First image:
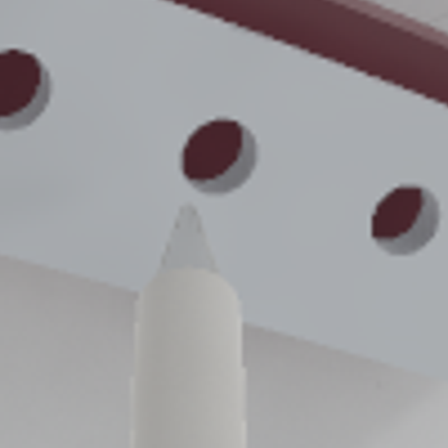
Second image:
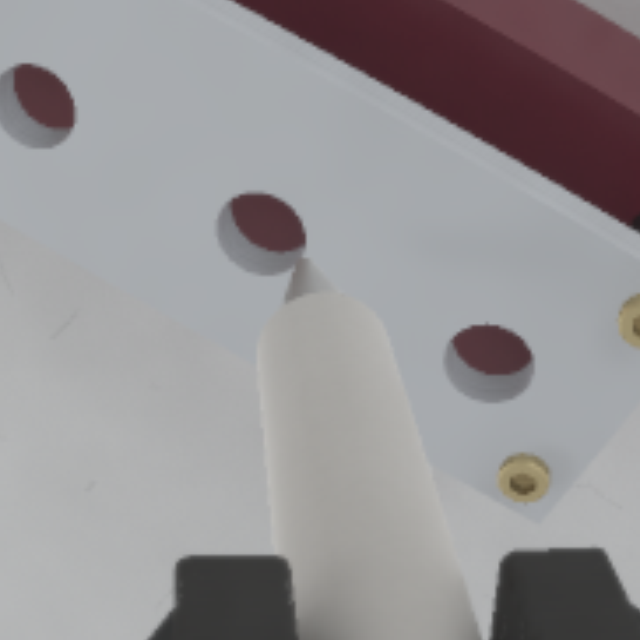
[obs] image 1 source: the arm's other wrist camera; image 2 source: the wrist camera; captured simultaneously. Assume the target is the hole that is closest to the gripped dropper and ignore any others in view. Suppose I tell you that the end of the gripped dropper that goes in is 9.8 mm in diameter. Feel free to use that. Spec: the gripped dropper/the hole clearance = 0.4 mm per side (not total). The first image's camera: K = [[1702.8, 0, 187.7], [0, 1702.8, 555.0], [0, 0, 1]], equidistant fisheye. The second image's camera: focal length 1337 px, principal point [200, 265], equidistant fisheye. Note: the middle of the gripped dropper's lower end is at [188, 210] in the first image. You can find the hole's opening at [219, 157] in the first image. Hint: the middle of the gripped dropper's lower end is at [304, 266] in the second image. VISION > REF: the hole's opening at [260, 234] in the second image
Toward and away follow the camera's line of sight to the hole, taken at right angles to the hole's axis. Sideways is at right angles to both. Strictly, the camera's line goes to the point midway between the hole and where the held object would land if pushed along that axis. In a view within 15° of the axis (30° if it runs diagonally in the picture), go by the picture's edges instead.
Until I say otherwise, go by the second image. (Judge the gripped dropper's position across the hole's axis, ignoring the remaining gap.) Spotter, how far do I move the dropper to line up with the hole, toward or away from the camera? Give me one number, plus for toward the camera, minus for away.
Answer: -5.5 mm
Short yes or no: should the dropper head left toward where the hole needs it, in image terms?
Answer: Yes
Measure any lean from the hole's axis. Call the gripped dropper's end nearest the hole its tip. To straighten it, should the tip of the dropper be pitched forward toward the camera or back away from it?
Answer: The tip should be pitched forward toward the camera.
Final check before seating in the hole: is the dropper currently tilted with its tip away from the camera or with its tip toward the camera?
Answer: It is tilted with its tip 16° away from the camera.
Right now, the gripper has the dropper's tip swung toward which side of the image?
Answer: Left
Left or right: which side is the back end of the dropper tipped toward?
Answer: Right
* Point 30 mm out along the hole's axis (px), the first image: [305, 241]
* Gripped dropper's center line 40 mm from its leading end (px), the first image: [188, 406]
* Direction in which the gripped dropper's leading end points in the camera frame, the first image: [0.00, -0.68, 0.74]
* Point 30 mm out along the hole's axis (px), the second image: [173, 381]
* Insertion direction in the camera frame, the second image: [0.31, -0.47, 0.82]
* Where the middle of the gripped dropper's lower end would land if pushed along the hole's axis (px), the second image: [327, 222]
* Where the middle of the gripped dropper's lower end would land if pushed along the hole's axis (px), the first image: [164, 183]
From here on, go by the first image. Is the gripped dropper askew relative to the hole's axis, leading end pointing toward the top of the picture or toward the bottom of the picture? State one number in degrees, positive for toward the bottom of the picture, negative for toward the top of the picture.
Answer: -10
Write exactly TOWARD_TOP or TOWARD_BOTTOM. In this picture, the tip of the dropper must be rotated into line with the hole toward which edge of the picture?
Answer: TOWARD_BOTTOM
